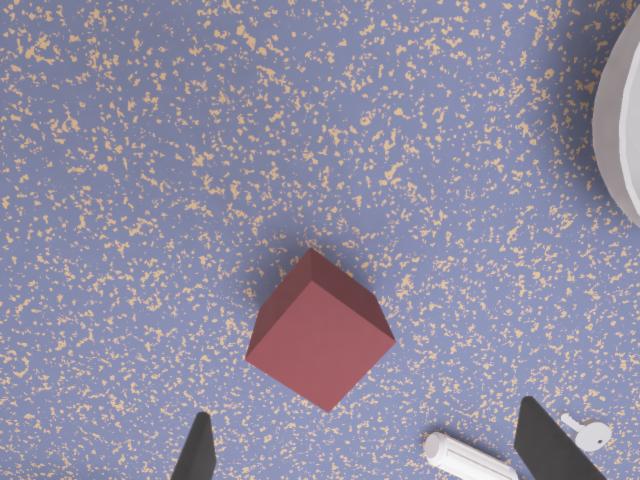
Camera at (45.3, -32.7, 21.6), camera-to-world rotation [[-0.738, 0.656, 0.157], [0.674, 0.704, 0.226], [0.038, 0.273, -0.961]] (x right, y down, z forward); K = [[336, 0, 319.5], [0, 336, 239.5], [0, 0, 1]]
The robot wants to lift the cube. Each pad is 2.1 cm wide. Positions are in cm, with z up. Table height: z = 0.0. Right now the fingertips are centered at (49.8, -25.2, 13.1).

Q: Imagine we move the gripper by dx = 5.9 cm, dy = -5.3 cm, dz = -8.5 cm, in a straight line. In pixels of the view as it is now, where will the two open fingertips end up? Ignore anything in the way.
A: (108, 311) and (283, 304)

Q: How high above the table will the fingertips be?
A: 4.6 cm

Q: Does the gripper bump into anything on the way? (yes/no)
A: yes
